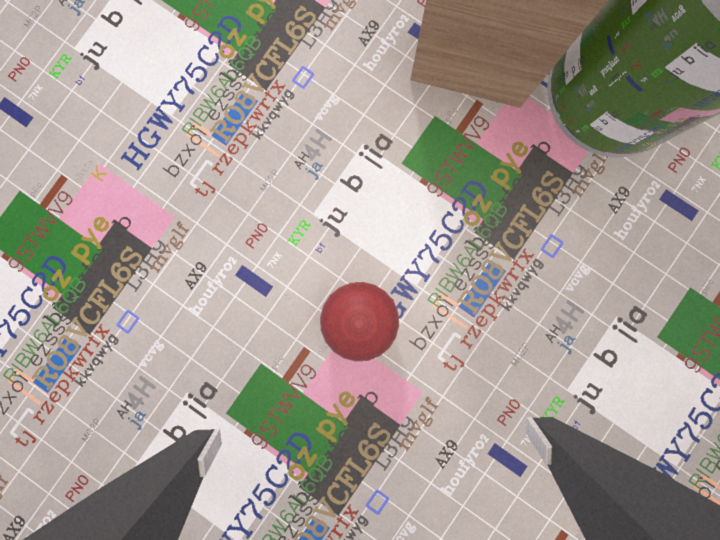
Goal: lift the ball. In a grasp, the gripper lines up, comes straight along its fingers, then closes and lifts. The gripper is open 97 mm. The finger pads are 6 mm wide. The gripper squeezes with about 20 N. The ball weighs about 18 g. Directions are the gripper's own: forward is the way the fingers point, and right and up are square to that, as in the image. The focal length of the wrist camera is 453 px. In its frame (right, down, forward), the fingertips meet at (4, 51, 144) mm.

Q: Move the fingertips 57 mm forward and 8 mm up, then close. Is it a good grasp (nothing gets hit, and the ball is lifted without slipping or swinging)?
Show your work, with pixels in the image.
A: Open fingertips: (259, 346) and (481, 337)
Their height above the table: 43 mm
Way in: clear.
Between the pads: nothing. They close 6 mm short of it.
Answer: No.

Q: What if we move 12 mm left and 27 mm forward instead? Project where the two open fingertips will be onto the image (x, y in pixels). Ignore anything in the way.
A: (213, 397) and (469, 387)

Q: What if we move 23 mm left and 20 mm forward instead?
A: (175, 406) and (442, 396)

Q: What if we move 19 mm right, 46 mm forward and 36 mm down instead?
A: (306, 450) and (530, 442)

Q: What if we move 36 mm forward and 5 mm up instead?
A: (248, 373) and (493, 364)

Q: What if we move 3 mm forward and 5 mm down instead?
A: (225, 444) and (522, 434)

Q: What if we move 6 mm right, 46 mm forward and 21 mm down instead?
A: (274, 418) and (501, 410)

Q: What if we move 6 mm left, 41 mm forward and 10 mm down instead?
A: (238, 402) and (474, 393)

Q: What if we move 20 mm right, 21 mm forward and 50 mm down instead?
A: (304, 518) and (555, 510)
